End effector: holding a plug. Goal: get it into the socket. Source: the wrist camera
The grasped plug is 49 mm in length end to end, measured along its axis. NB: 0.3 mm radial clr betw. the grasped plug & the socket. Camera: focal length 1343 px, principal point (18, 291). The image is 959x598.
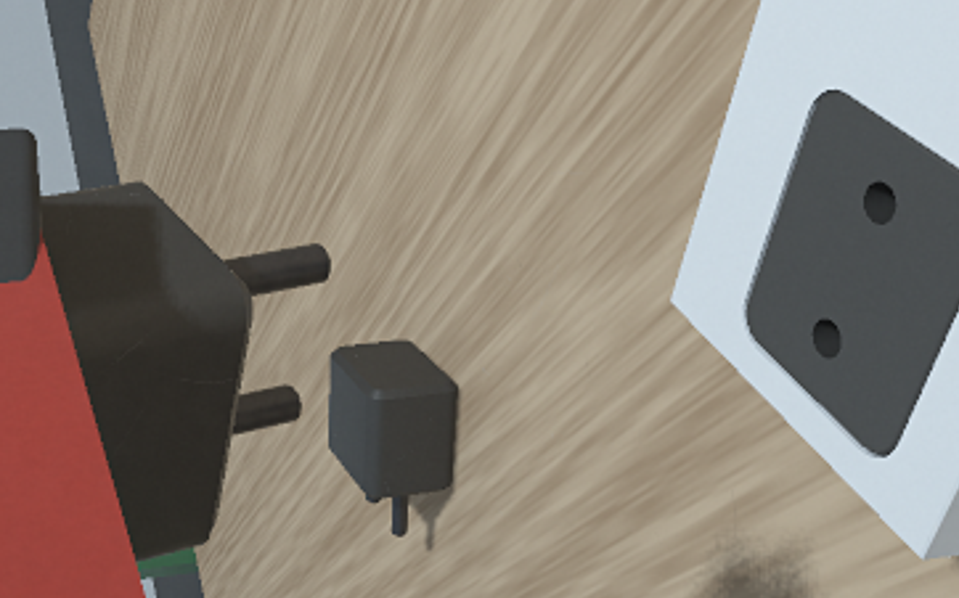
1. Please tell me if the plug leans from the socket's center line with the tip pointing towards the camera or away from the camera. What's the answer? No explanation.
Away
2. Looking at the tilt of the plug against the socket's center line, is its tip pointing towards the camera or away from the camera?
Away
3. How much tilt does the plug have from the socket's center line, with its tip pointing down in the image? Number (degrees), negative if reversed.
-5
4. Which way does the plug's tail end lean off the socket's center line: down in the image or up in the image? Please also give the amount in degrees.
Down, 5°
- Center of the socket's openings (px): (852, 273)
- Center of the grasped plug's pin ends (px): (307, 334)
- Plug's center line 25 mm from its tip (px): (104, 377)
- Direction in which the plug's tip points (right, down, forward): [0.92, -0.17, 0.34]
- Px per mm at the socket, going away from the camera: 6.2
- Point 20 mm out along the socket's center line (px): (692, 291)
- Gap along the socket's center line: 65.8 mm
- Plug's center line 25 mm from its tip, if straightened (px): (86, 359)
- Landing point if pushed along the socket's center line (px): (852, 272)
